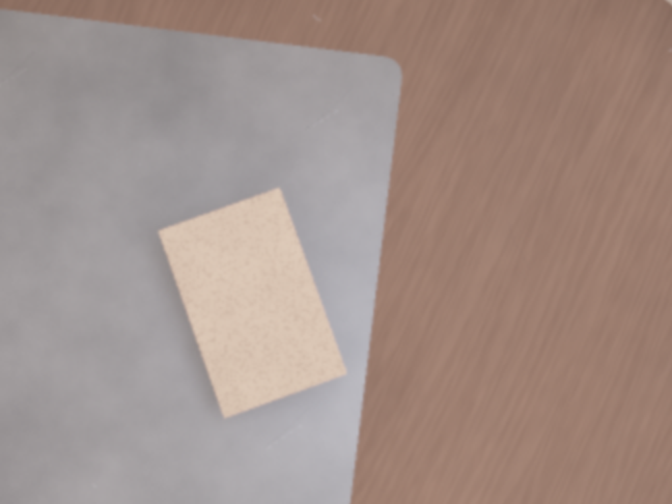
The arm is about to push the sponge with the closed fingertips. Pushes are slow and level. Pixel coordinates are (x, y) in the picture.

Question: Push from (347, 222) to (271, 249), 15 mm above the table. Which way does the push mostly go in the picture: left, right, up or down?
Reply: left

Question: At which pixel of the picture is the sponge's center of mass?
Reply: (254, 304)

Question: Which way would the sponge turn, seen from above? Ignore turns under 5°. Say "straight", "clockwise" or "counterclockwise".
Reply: counterclockwise
